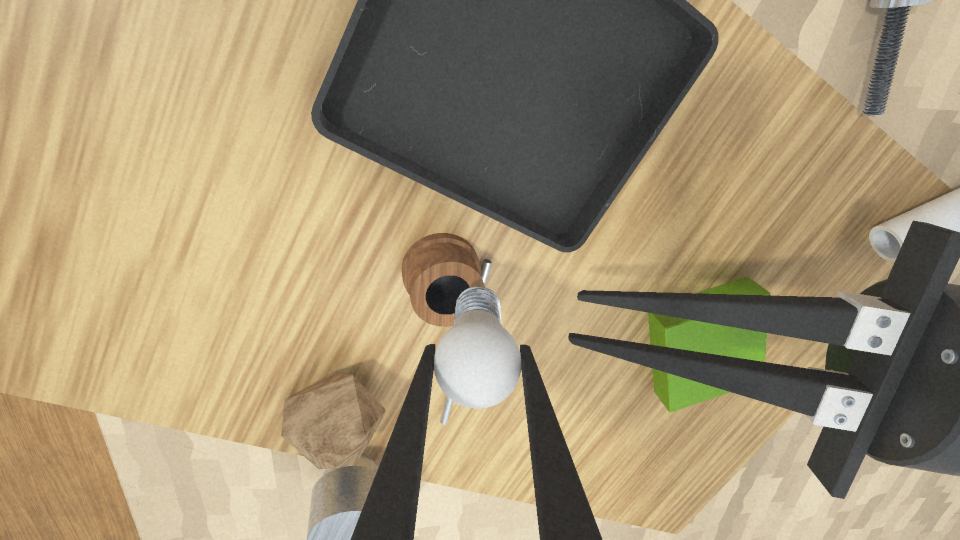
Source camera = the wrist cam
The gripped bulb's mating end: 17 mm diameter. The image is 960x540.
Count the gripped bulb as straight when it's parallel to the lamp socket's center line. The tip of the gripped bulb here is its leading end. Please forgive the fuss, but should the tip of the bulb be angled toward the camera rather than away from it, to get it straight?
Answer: Yes

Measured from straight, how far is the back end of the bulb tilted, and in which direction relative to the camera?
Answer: 3°, toward the camera

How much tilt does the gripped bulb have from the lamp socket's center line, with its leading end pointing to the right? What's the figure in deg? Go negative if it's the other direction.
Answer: +11

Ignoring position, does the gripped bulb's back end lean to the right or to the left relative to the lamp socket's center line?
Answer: Left

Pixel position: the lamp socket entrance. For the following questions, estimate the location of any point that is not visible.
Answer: [448, 295]

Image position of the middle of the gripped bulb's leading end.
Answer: [477, 304]

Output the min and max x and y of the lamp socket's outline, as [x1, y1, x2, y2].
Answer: [425, 275, 470, 314]

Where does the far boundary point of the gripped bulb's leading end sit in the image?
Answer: [482, 320]

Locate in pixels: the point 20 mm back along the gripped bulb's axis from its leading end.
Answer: [477, 335]

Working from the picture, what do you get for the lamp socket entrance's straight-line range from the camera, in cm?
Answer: 20.1 cm

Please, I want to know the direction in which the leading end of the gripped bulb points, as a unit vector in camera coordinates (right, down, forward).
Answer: [0.00, -0.48, 0.88]

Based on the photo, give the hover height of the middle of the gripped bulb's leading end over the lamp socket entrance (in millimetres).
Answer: 12.8 mm

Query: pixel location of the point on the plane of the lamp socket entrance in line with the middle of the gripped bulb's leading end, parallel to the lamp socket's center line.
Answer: [471, 287]
